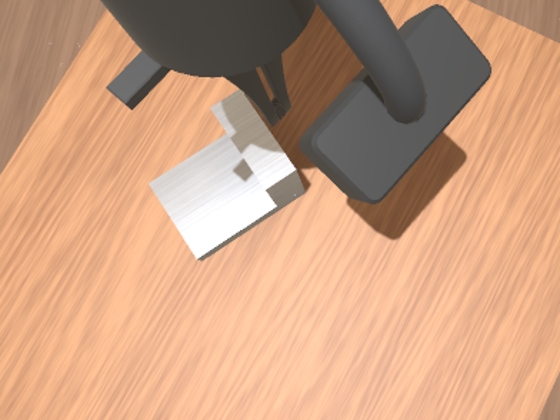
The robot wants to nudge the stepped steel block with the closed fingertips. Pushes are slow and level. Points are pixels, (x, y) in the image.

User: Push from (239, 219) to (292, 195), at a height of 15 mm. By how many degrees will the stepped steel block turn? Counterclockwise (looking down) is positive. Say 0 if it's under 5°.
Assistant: 27

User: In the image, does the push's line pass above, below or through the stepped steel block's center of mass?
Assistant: Below it

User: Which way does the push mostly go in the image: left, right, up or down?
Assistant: right
